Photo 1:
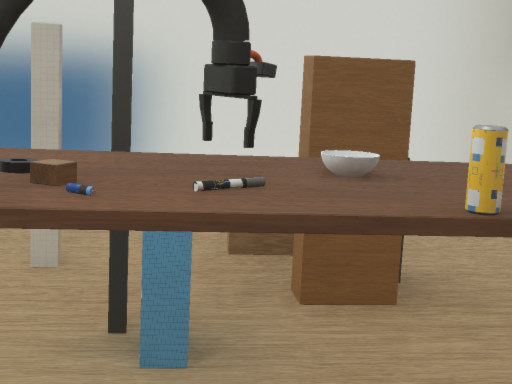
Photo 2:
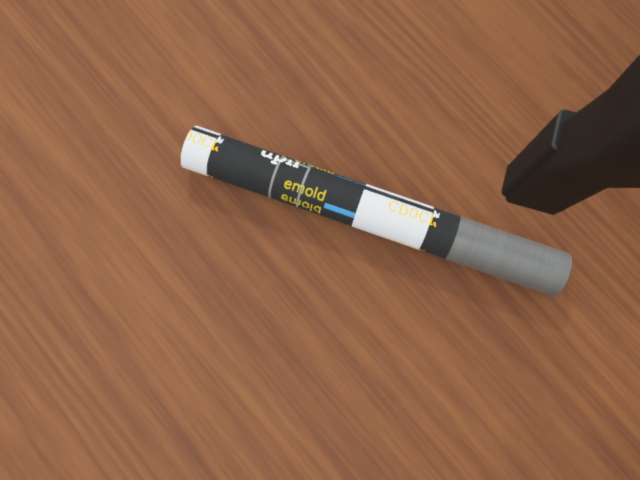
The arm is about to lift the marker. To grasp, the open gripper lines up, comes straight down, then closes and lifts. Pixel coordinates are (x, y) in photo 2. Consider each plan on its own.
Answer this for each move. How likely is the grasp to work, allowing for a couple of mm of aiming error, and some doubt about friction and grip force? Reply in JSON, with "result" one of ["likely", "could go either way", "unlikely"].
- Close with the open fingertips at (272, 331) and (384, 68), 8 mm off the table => {"result": "likely"}
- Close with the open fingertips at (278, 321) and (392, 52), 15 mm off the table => {"result": "unlikely"}
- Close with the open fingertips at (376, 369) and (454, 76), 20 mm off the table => {"result": "unlikely"}
